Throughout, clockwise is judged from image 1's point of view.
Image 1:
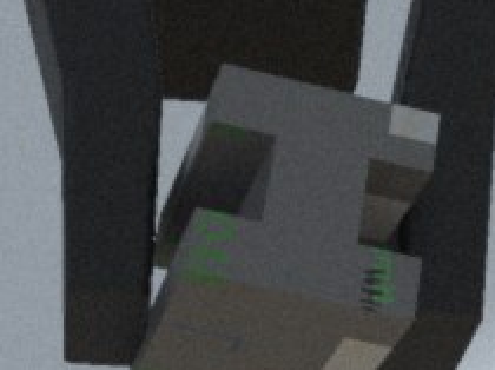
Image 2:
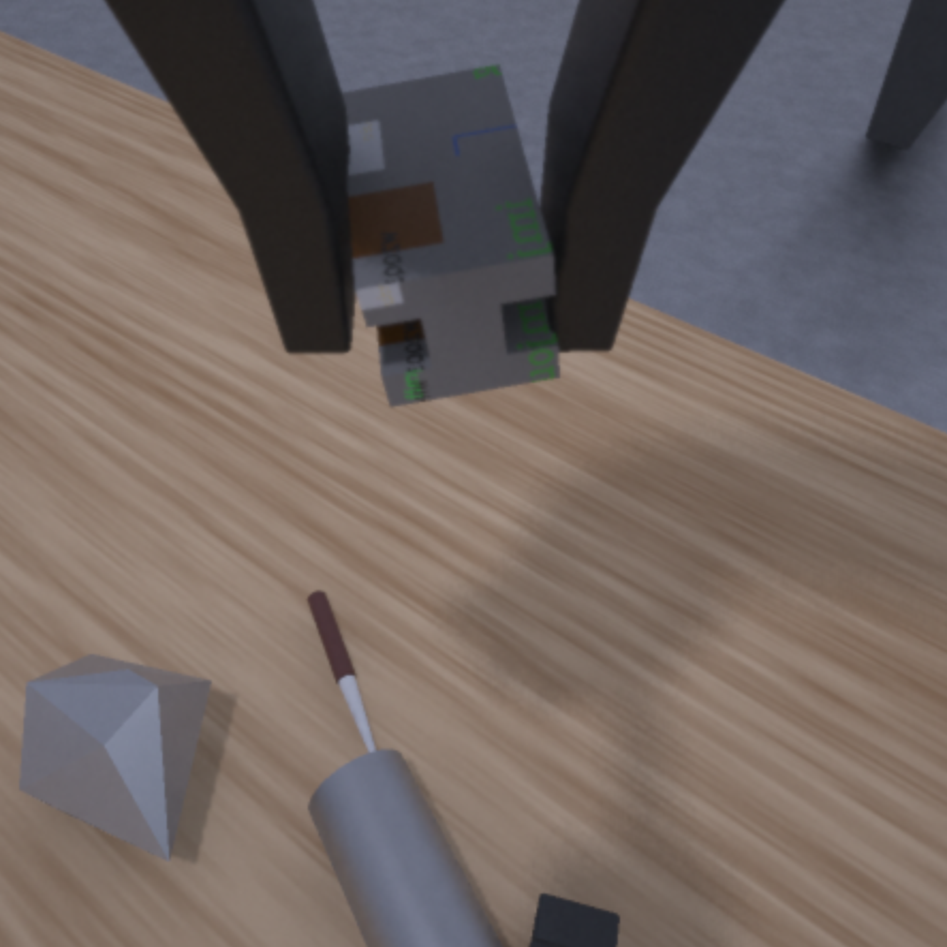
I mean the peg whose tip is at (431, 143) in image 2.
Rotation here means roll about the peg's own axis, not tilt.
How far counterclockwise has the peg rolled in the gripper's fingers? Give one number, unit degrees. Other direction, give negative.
-7
